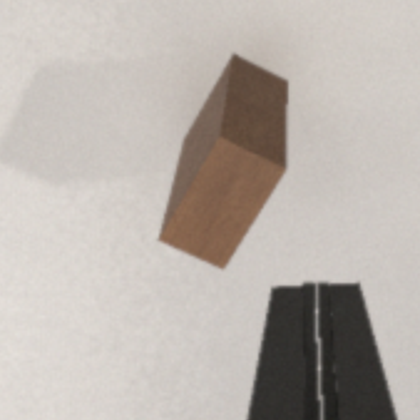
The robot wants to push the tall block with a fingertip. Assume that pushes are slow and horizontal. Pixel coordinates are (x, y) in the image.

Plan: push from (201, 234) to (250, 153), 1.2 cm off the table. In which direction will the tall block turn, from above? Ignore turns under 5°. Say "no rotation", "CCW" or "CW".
CCW
